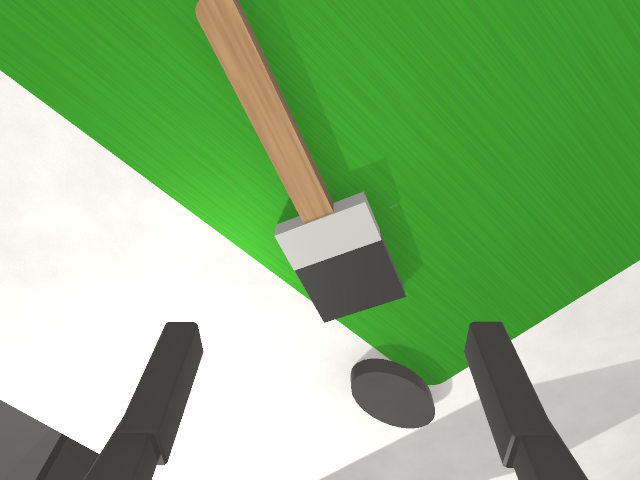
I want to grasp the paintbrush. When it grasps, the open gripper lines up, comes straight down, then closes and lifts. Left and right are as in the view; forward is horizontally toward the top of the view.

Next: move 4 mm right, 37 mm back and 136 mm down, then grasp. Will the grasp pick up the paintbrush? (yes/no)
yes

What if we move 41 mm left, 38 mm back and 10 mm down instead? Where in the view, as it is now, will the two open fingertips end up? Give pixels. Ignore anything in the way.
(98, 402) and (309, 402)

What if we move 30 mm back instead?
(214, 411) and (449, 412)
